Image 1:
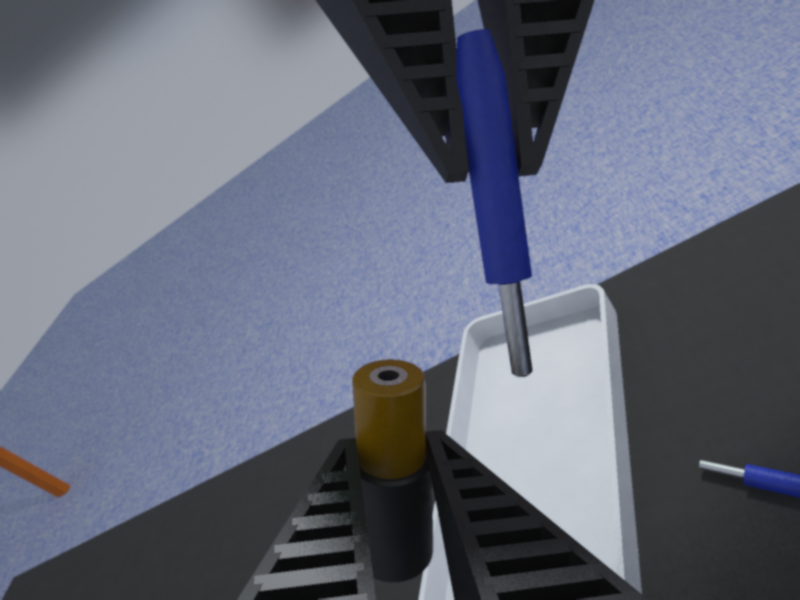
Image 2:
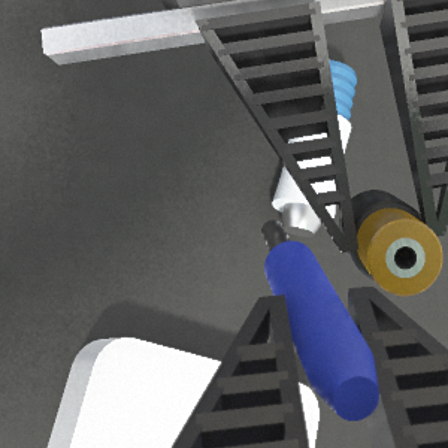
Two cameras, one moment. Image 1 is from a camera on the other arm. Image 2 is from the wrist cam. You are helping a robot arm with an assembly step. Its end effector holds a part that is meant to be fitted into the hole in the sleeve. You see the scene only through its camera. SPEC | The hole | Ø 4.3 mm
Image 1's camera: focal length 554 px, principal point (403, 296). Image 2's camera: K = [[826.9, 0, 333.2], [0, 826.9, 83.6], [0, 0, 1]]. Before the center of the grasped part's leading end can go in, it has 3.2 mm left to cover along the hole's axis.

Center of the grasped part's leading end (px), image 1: (522, 374)
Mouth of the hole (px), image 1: (388, 375)
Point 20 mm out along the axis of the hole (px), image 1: (385, 279)
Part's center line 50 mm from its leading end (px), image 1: (481, 91)
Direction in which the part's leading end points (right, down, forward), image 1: [0.18, 0.97, 0.18]
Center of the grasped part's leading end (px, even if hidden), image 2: (271, 229)
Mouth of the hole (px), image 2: (405, 257)
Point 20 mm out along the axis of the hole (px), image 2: (425, 279)
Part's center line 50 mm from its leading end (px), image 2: (337, 360)
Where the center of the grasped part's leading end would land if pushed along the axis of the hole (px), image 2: (271, 227)
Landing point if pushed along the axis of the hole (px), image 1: (521, 389)

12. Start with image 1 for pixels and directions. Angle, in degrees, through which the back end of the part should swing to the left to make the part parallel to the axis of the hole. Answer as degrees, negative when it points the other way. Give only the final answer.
-9.8

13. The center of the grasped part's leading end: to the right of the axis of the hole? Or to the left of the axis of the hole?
Right

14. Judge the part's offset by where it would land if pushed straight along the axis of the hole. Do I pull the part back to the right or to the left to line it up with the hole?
left

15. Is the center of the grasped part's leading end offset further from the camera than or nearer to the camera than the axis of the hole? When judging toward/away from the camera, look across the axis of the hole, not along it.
Nearer

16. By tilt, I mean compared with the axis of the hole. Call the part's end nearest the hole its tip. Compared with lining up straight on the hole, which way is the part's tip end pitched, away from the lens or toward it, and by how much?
Toward the lens, 10.2°

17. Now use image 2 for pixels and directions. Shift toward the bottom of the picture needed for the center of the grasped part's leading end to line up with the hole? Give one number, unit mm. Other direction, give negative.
5.9

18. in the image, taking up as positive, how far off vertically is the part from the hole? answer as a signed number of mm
+5.9 mm
